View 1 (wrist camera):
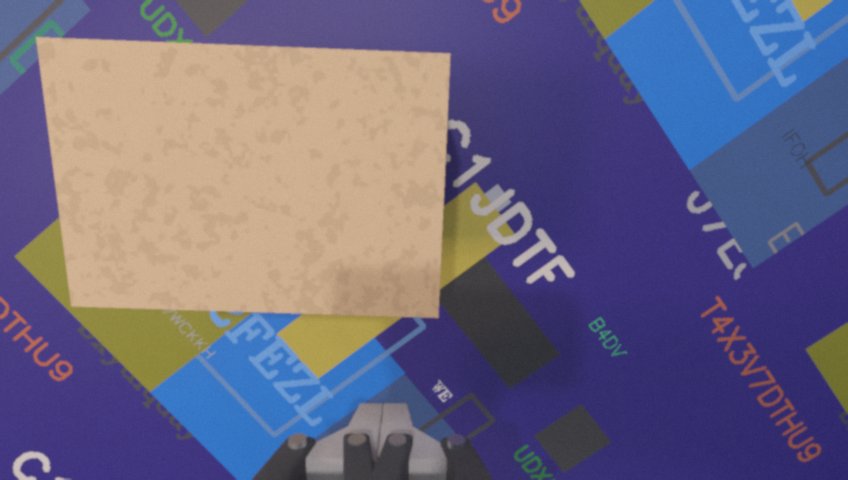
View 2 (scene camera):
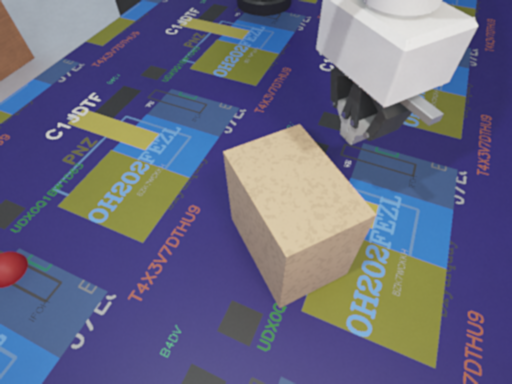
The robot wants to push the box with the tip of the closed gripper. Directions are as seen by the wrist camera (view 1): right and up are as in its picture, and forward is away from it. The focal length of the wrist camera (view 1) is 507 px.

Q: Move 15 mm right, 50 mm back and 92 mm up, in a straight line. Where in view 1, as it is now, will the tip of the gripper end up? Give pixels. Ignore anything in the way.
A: [436, 82]

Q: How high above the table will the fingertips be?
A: 97 mm

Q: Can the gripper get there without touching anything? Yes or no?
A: No
